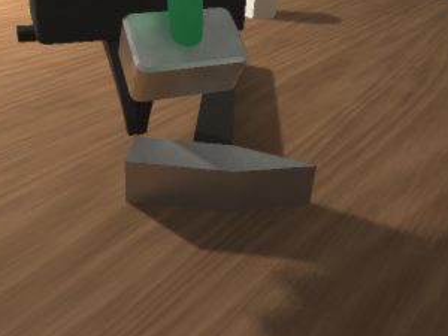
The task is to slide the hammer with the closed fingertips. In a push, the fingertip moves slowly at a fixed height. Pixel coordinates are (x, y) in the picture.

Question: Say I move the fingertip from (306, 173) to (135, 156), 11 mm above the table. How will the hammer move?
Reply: It slides, and turns counterclockwise by about 30° (seen from above).
